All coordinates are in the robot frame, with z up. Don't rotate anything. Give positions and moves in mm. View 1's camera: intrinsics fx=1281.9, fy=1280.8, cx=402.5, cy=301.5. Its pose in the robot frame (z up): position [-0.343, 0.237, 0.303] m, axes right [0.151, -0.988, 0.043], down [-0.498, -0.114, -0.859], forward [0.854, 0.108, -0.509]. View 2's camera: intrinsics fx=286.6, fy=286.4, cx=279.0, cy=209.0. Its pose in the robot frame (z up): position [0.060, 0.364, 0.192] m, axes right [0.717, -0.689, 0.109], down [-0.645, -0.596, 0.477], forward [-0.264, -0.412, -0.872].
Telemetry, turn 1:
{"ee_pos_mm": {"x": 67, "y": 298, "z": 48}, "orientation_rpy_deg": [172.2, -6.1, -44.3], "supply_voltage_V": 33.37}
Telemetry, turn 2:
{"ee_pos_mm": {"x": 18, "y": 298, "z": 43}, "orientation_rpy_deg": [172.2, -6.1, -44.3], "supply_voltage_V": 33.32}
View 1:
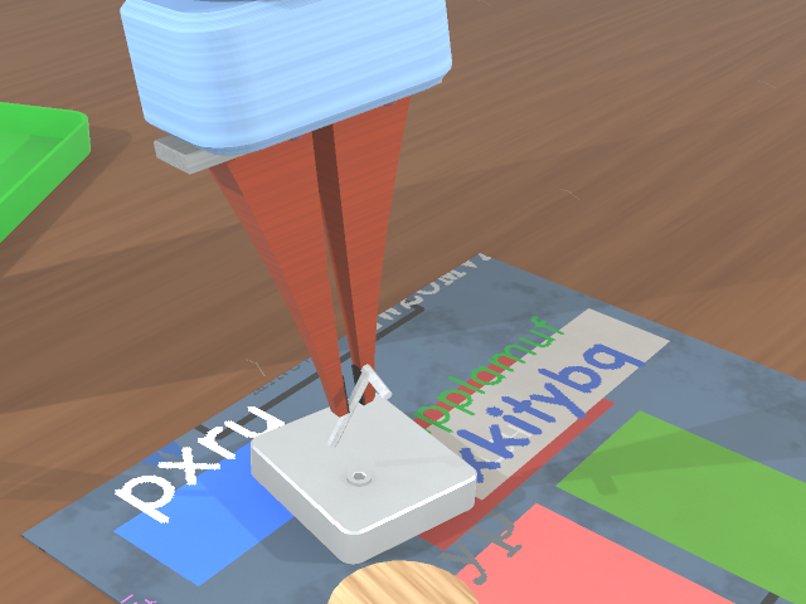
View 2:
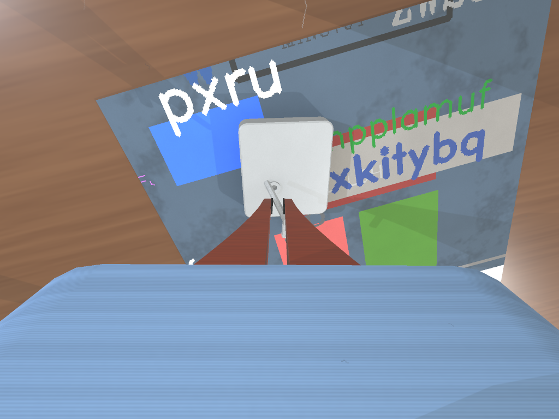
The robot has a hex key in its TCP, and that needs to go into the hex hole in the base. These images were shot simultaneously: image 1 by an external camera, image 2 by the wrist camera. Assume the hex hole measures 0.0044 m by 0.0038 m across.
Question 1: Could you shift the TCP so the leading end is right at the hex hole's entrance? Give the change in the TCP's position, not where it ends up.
{"x": -2, "y": -11, "z": -11}
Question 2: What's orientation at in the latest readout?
[172.2, -6.1, -44.3]
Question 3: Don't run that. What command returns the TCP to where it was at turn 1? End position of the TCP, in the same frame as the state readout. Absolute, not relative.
{"x": 67, "y": 298, "z": 48}
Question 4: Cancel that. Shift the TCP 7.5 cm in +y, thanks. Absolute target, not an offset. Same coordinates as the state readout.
{"x": 18, "y": 373, "z": 43}
